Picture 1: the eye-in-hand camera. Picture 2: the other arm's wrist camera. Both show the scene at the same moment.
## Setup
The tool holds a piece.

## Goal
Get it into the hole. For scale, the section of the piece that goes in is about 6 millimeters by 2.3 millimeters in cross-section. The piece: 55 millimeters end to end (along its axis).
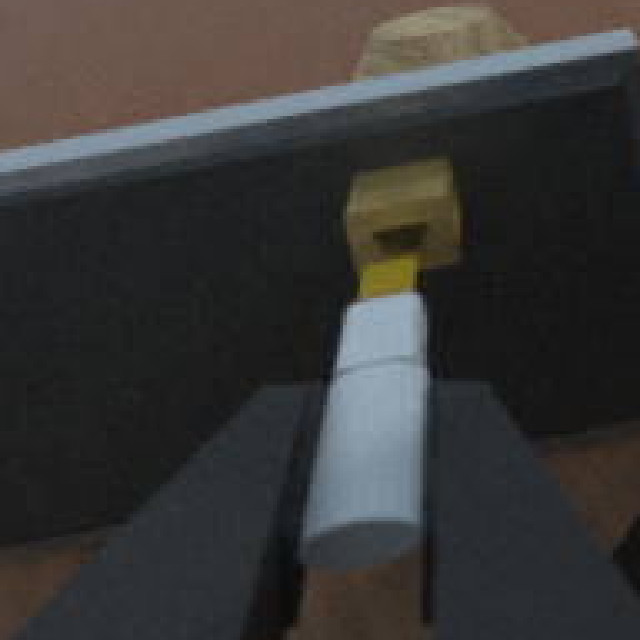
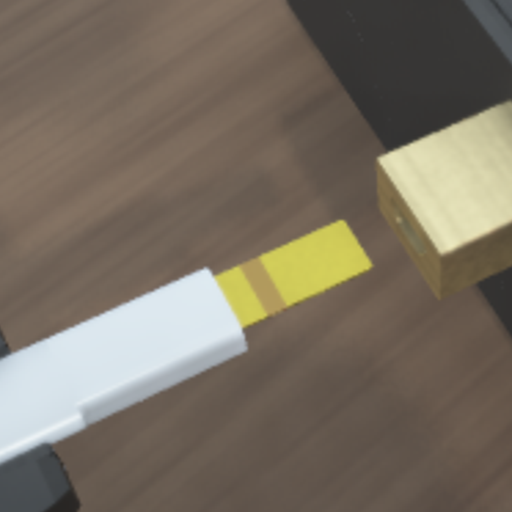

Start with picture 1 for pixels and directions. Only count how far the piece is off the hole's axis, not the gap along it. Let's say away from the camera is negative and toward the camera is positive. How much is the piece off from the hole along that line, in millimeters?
-2.1 mm
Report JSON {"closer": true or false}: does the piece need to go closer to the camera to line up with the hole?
{"closer": true}
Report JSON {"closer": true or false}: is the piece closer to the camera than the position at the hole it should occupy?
{"closer": false}
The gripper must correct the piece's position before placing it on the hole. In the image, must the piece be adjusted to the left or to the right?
To the right
